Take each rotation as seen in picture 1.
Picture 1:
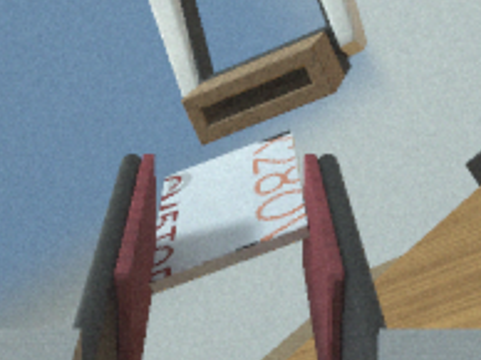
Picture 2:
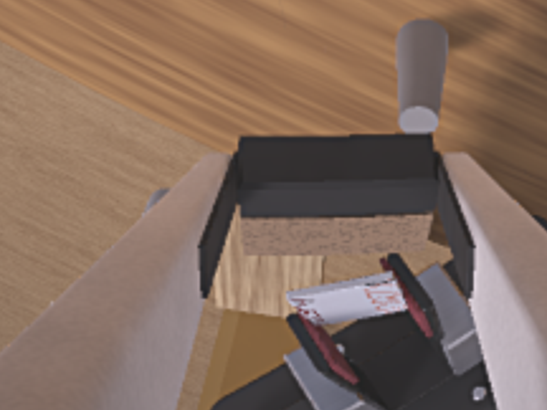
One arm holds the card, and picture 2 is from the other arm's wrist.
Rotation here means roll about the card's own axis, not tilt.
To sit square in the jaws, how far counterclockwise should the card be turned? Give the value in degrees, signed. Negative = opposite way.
-22
